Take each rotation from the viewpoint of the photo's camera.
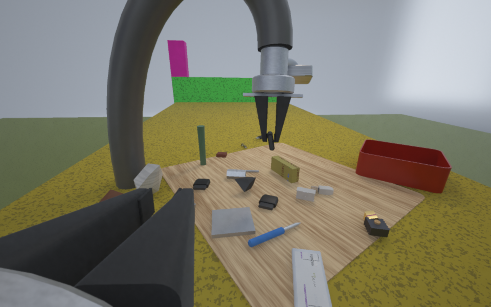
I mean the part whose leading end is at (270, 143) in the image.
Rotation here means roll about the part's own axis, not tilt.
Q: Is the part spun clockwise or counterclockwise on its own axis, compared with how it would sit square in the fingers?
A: Counterclockwise

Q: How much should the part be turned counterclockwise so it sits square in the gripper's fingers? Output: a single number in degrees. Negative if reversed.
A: -11
